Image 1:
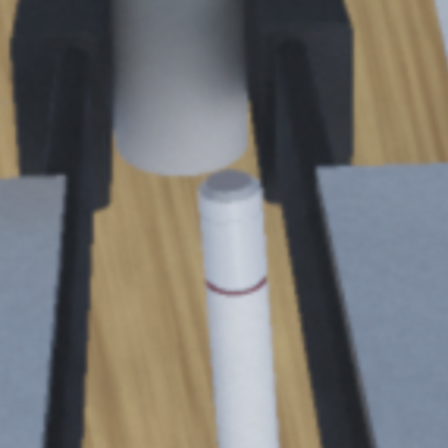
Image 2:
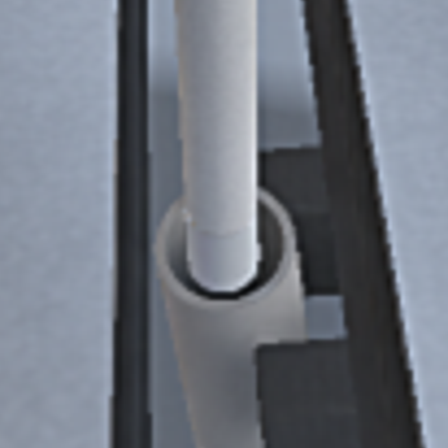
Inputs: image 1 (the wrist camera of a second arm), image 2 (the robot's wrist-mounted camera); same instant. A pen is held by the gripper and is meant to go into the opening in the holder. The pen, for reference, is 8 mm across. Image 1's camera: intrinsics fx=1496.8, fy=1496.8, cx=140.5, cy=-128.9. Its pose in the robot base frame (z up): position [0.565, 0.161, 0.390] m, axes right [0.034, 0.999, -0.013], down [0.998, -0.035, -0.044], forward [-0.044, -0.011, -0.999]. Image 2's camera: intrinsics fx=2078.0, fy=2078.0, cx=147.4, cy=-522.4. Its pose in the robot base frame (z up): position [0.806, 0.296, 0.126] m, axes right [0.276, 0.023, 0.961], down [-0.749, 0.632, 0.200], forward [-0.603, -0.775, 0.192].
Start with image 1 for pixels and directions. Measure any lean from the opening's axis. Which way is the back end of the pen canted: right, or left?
It's canted right.
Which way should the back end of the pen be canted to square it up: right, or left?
It should be canted left.
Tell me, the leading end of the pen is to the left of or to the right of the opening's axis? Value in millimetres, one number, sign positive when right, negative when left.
+5.8
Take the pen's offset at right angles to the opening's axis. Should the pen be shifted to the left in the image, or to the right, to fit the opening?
It should be shifted to the left.
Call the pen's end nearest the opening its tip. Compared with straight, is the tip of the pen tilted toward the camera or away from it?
The tip is tilted 4.3° away from the camera.
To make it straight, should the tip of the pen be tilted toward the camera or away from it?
The tip should be tilted 4.3° toward the camera.
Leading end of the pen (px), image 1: (228,180)
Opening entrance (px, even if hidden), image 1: (181,140)
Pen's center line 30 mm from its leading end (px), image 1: (243,384)
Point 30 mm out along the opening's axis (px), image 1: (187,338)
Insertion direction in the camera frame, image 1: [-0.04, -0.94, -0.34]
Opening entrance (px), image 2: (224,244)
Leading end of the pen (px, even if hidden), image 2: (222,263)
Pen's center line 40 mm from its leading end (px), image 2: (217,70)
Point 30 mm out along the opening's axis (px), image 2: (199,98)
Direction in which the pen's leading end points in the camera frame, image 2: [0.04, 0.74, 0.67]
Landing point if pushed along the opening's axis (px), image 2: (227,290)
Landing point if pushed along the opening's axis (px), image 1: (227,139)
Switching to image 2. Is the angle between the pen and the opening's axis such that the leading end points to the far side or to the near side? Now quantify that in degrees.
Far side, 3.1°
